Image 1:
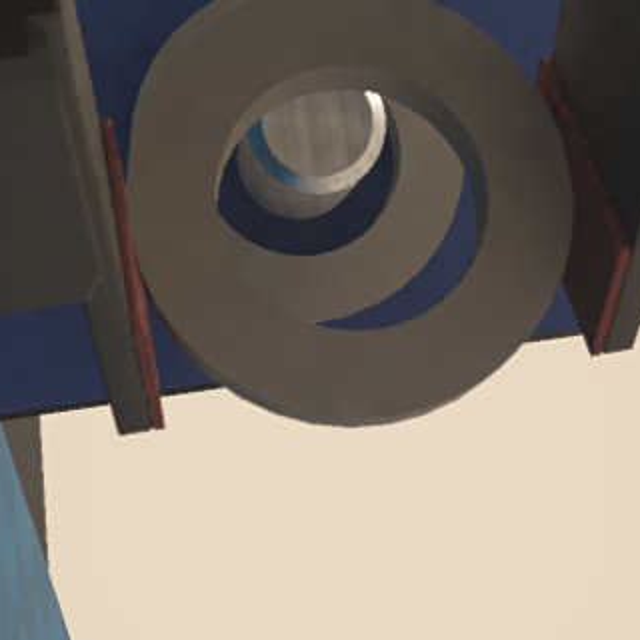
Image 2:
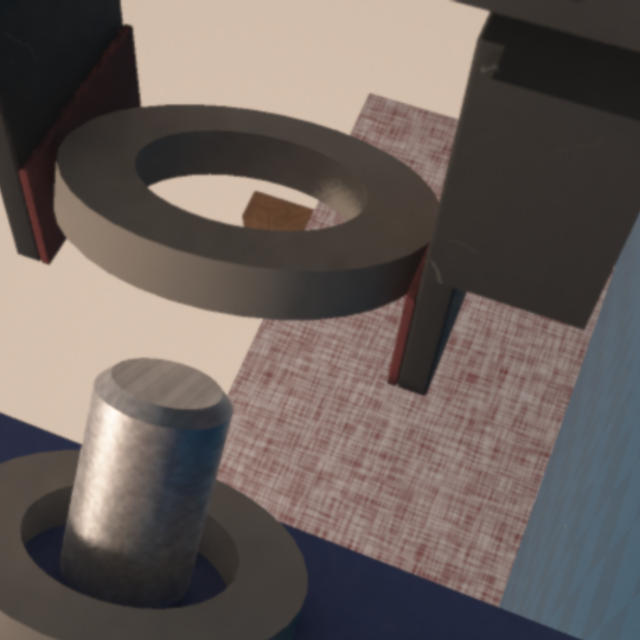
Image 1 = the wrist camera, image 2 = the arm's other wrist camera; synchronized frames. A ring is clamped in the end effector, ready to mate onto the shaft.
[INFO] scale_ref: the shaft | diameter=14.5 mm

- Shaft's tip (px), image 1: (317, 120)
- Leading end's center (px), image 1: (347, 215)
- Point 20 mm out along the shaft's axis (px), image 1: (342, 74)
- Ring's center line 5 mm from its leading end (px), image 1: (353, 197)
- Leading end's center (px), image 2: (244, 223)
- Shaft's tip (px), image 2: (167, 382)
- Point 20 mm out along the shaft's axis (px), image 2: (210, 192)
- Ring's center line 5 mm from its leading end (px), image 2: (251, 179)
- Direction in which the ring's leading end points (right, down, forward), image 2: [-0.15, 0.81, 0.57]
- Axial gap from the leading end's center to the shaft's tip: 15.0 mm
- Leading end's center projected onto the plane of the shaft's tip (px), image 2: (213, 352)
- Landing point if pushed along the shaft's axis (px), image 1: (328, 233)
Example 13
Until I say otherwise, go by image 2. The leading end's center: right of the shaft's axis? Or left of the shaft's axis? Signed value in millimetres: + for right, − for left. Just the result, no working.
+4.0
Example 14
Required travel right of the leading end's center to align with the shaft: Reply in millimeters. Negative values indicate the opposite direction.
-4.0
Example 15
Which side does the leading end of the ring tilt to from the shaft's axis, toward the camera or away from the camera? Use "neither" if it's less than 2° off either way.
Away
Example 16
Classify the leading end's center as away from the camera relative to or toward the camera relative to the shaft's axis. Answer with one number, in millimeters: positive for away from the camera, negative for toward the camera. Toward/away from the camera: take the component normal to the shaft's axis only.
+10.8
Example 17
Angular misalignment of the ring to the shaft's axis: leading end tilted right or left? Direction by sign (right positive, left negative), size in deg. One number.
+4
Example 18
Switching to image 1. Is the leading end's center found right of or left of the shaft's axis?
Right
